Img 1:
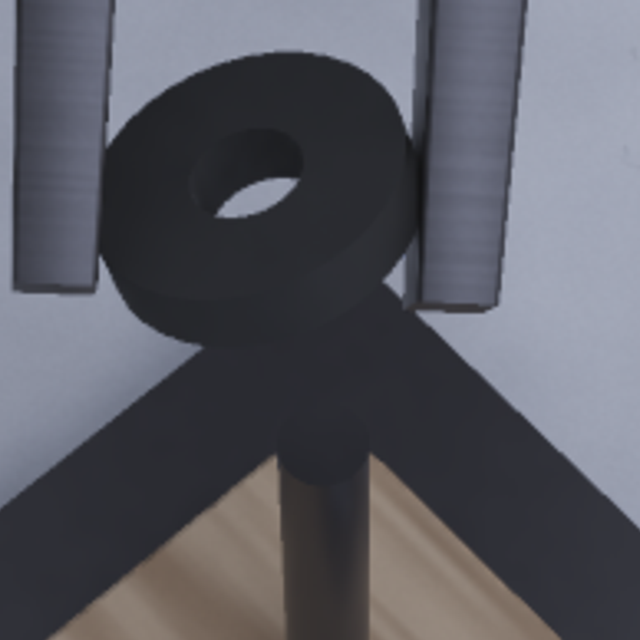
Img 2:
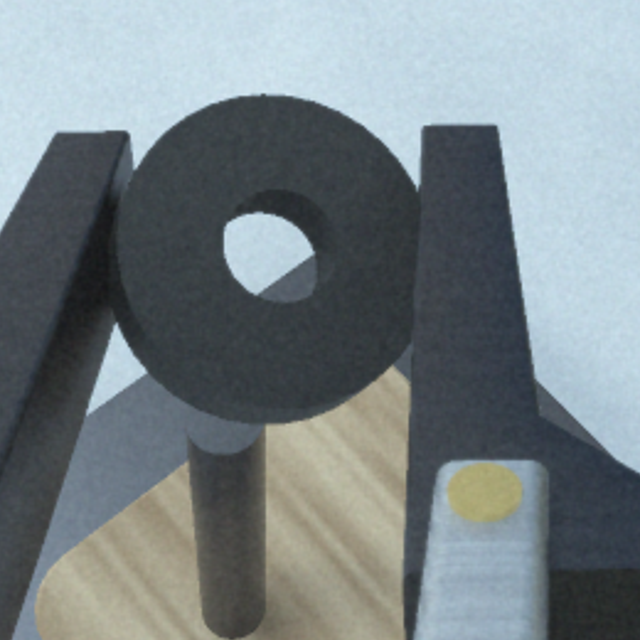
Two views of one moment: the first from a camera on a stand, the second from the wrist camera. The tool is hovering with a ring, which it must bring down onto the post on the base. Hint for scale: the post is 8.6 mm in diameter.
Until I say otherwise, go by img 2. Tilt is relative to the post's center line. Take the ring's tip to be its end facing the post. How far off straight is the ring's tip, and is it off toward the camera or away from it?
14.5°, away from the camera
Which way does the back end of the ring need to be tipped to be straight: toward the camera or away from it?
The back end needs to be tipped away from the camera.
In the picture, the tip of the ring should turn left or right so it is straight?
right
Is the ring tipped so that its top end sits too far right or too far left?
right
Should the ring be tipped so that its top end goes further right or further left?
left
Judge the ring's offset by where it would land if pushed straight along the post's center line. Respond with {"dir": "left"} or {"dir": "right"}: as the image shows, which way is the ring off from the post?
{"dir": "right"}
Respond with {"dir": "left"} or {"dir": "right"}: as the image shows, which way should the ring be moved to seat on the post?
{"dir": "left"}
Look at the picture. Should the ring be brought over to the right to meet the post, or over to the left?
left
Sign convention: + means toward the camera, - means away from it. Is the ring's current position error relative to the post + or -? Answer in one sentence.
The error is +.
